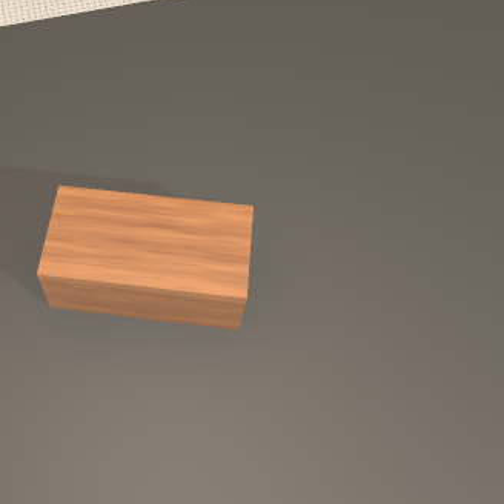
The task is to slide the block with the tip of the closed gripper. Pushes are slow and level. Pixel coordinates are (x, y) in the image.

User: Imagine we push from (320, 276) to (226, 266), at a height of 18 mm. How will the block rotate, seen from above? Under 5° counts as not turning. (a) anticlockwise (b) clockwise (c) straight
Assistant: c
